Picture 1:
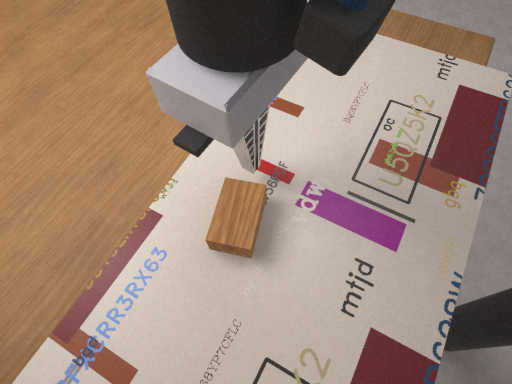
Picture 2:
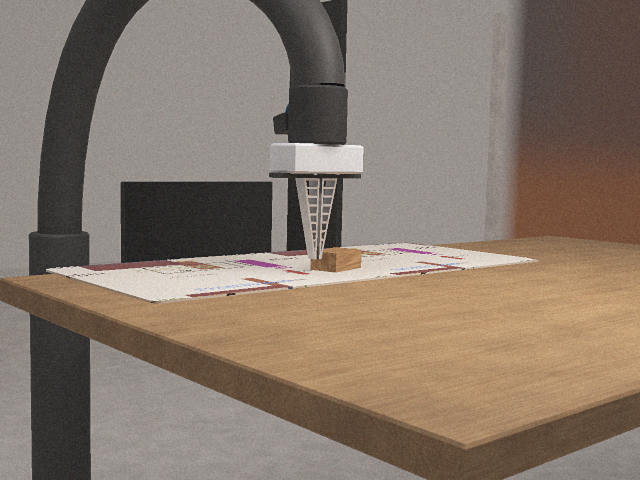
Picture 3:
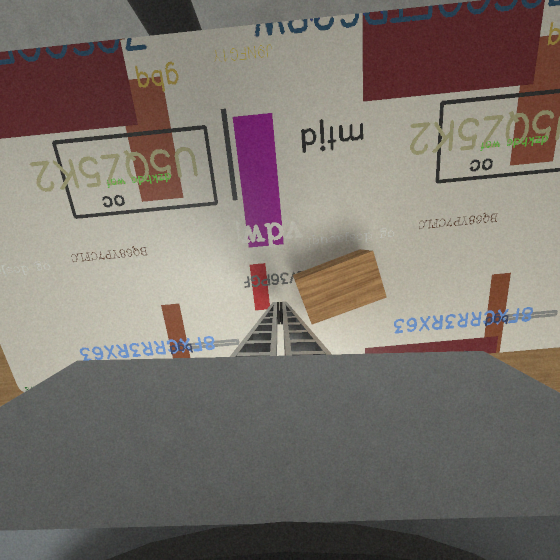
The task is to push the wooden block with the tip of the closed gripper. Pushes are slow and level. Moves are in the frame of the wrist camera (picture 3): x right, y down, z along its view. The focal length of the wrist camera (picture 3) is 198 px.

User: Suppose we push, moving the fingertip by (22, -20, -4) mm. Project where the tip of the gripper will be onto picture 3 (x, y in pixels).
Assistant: (307, 285)

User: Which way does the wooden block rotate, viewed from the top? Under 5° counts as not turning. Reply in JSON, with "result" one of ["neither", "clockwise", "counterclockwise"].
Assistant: {"result": "clockwise"}
